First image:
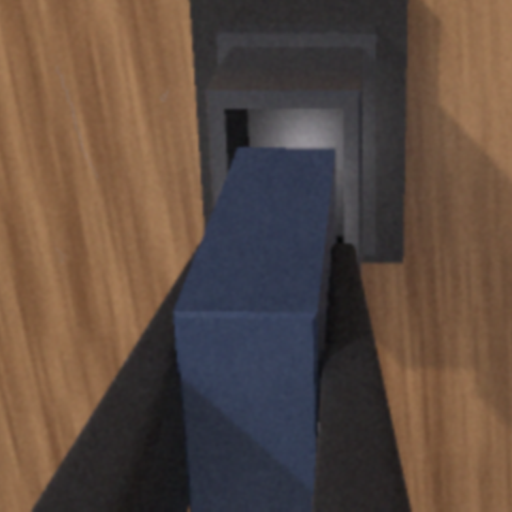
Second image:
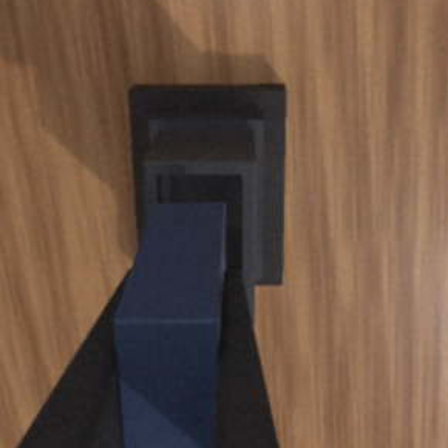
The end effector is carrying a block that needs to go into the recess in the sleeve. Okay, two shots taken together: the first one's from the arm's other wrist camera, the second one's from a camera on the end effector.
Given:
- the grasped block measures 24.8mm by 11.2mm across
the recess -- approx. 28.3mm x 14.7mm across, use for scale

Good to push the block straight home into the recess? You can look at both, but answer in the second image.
Yes. It's lined up and straight, so slide it straight in.
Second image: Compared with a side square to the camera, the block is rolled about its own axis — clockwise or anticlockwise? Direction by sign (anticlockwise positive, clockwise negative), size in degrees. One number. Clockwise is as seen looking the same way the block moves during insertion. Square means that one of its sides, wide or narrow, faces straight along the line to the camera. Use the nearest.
+9
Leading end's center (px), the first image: (289, 241)
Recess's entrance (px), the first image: (286, 211)
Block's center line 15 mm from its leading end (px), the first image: (272, 329)
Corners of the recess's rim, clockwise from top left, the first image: (224, 109), (343, 109), (344, 306), (234, 305)
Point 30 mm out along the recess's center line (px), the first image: (250, 396)
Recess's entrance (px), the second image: (201, 248)
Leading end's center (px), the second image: (191, 270)
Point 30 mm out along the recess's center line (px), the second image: (181, 382)
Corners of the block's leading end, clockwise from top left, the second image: (154, 202), (224, 201), (226, 334), (160, 335)
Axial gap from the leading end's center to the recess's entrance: 6.7 mm
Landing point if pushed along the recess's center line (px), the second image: (195, 248)
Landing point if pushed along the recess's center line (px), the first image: (295, 210)
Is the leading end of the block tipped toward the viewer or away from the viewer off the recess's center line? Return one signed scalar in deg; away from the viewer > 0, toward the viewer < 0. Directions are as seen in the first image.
0
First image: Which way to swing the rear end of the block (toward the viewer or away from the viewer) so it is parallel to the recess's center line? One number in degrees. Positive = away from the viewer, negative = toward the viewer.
0
